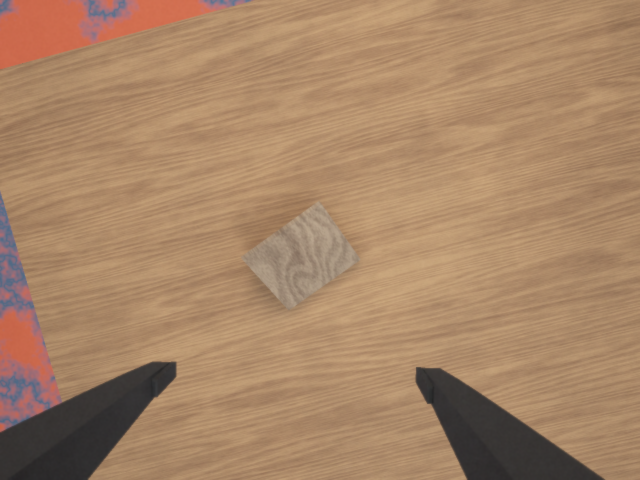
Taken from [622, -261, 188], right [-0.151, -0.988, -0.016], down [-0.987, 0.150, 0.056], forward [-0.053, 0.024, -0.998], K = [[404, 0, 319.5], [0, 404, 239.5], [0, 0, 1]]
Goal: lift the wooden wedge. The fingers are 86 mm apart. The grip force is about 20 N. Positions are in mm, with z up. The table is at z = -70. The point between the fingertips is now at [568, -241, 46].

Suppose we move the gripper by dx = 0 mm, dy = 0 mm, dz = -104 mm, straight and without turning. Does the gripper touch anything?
No

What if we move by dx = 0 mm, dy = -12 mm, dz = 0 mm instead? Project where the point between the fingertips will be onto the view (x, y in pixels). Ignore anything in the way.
[327, 366]

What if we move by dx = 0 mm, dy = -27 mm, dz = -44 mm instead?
[360, 327]

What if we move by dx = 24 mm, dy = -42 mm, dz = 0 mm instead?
[401, 289]

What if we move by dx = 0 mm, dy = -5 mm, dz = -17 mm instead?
[310, 353]

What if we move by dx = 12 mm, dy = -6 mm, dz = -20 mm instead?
[310, 323]

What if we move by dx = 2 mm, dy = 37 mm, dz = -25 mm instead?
[212, 356]

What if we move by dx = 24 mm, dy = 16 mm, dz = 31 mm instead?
[217, 338]
